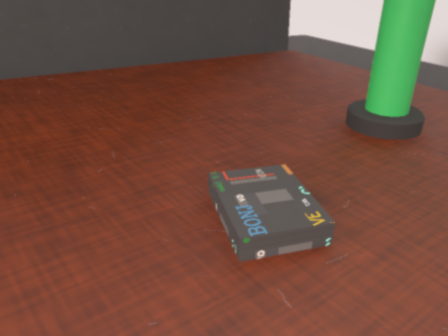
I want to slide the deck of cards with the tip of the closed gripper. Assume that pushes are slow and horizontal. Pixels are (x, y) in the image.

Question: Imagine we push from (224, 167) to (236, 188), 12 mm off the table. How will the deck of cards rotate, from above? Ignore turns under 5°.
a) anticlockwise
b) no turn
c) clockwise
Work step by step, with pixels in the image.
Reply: In the image, it goes mostly down.
The center of mass is at (265, 206).
The push's line passes left of the center of mass.
Pushing down, left of the center of mass, turns it counterclockwise.
Answer: a
